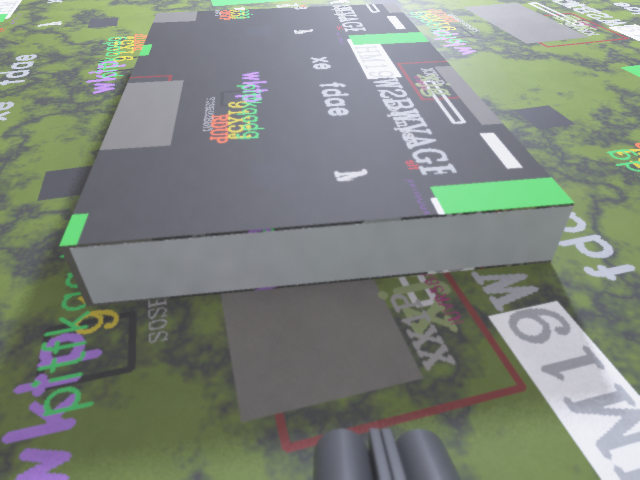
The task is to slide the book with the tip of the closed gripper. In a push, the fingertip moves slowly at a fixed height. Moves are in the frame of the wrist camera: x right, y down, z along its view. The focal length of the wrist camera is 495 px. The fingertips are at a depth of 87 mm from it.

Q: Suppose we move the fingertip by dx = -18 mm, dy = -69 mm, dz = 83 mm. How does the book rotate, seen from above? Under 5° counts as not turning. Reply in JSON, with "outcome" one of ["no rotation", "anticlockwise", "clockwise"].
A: {"outcome": "no rotation"}

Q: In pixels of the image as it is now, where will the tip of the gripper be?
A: [298, 159]

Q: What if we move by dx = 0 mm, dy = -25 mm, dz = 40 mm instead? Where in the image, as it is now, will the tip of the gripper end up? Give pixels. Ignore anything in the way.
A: [360, 306]

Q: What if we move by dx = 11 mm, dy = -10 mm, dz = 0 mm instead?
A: [444, 425]

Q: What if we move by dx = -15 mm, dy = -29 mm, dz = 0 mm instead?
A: [295, 313]

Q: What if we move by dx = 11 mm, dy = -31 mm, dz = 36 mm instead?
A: [407, 284]
